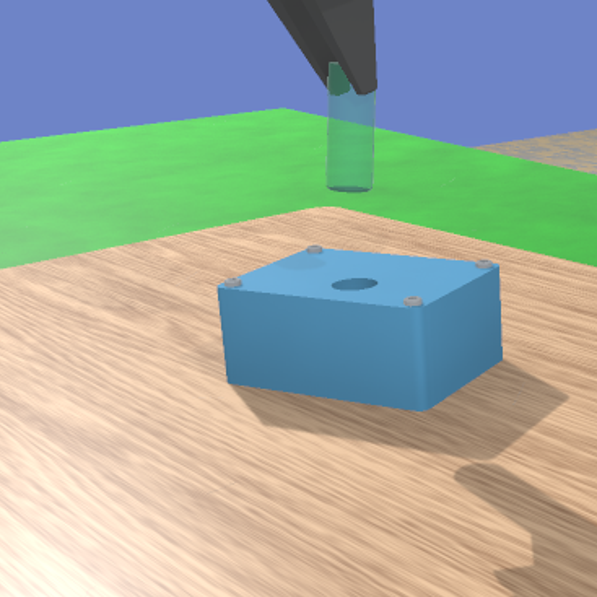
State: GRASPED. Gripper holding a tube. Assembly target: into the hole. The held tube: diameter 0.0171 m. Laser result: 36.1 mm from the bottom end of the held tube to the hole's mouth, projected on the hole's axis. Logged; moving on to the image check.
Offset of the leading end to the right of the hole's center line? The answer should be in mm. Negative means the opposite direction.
0.6
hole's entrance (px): (354, 284)
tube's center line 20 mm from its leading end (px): (350, 133)
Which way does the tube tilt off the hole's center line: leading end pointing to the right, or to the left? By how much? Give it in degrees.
6° left
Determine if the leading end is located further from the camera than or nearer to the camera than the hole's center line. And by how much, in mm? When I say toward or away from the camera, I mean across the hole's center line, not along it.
Can't tell exactly from this view: probably between 3.0 mm nearer and 8.0 mm further. A closer look or another angle would help.
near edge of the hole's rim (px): (355, 290)
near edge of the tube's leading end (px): (349, 192)
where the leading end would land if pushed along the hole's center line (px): (356, 284)
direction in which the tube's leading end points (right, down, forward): [-0.05, 0.96, 0.29]
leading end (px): (349, 189)
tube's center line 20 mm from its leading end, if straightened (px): (345, 134)
